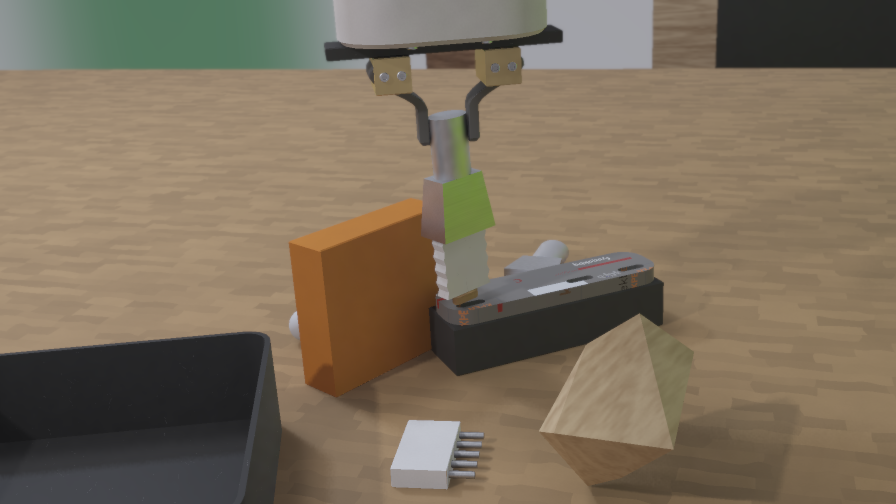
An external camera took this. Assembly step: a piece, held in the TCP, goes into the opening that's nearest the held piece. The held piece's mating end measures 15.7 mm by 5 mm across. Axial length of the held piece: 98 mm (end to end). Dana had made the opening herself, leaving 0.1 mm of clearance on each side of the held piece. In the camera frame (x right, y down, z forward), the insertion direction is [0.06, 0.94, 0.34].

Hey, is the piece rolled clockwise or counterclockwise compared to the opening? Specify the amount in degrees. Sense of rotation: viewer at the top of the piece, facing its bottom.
Counterclockwise, 16°
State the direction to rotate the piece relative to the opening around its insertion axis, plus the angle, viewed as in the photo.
clockwise, 16°
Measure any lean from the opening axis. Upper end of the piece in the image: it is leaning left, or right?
left
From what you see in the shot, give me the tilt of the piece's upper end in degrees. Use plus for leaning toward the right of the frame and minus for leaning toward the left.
-2°
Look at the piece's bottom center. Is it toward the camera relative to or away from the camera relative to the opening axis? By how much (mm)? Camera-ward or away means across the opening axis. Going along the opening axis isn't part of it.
0 mm
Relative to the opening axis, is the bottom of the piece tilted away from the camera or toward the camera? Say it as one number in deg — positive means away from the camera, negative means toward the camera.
1
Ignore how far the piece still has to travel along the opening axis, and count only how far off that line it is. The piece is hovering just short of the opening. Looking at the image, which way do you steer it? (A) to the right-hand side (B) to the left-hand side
A
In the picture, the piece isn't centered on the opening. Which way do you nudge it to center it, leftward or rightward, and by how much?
Rightward, 3 mm
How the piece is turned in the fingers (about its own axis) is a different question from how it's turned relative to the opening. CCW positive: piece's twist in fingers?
+31°
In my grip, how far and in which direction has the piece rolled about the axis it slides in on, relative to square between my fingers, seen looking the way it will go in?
31° counterclockwise
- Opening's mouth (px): [470, 303]
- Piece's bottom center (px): [465, 299]
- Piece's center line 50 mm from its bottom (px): [456, 208]
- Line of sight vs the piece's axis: 66°
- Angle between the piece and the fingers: 3°
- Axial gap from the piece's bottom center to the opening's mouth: 2 mm
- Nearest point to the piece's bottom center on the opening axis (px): [470, 299]
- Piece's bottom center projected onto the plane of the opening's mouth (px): [465, 304]
